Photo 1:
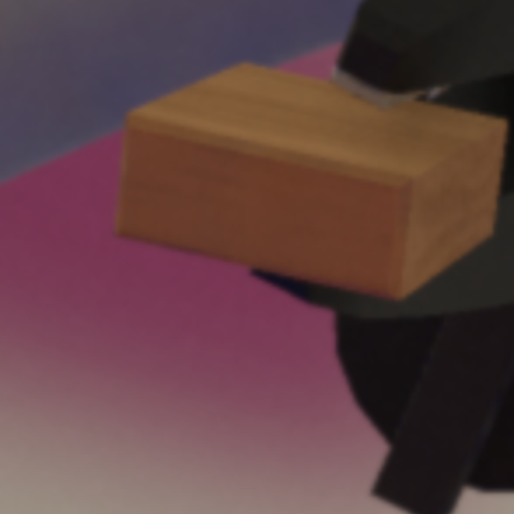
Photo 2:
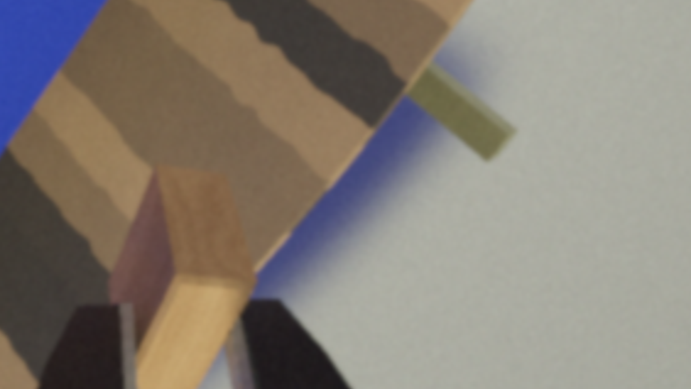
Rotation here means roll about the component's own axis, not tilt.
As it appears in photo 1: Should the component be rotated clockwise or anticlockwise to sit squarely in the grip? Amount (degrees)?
14.6° clockwise
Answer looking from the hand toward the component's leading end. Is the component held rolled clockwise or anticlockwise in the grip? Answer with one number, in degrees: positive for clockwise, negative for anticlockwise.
+14.6
